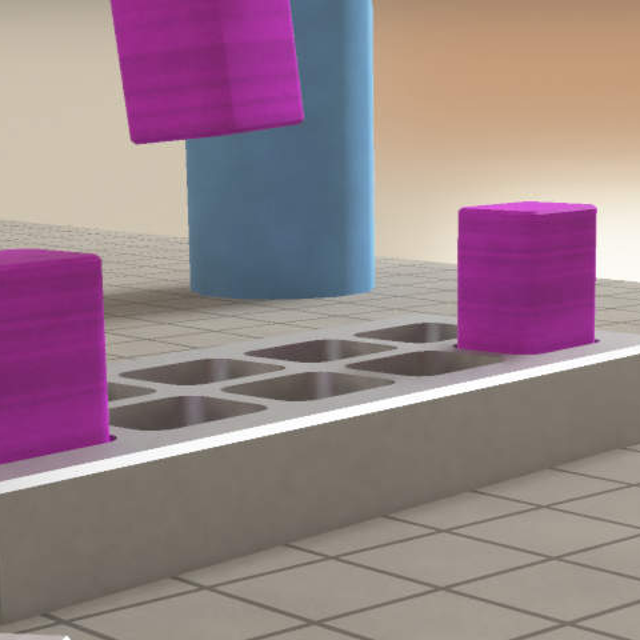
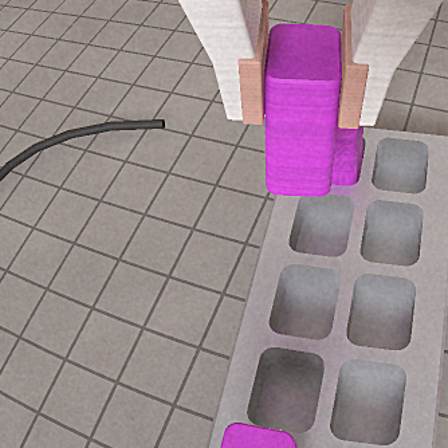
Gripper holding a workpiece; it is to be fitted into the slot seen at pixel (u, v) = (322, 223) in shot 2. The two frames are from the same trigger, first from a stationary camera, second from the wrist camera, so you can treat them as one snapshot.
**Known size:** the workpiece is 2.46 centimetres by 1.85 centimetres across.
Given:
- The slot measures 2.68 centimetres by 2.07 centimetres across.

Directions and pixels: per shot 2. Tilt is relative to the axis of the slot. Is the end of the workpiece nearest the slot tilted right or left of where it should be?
left
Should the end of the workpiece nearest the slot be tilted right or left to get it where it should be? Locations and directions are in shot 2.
right
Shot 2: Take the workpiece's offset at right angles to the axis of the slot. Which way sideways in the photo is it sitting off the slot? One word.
left
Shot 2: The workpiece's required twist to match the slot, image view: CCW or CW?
CW
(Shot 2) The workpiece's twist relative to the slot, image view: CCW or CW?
CCW
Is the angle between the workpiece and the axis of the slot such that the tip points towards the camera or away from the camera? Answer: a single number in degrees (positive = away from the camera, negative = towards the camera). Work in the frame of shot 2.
-3
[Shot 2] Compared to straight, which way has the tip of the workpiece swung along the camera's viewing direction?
Toward the camera
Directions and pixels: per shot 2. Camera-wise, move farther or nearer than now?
Farther
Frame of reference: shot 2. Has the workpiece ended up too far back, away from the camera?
No
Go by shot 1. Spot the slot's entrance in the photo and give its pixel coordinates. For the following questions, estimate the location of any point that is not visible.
[172, 412]
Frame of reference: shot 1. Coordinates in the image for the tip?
[219, 134]
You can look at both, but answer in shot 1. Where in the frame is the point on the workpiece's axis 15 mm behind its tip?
[205, 32]
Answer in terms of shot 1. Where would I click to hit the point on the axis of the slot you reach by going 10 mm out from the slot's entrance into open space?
[169, 348]
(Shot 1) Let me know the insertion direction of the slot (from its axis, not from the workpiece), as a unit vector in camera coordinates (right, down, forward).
[0.01, 0.97, 0.23]
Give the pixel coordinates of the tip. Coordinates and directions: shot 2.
[299, 165]
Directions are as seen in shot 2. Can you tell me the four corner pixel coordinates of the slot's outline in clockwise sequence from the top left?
[301, 190], [356, 197], [344, 258], [286, 250]
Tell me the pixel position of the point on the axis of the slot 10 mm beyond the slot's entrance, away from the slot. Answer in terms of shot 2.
[321, 207]
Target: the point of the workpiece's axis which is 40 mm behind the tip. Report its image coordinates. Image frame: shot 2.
[303, 57]
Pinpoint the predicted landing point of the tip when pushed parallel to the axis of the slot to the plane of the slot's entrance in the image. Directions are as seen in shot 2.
[307, 241]
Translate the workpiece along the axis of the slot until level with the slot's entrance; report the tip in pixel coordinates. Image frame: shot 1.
[227, 407]
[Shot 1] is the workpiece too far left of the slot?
no
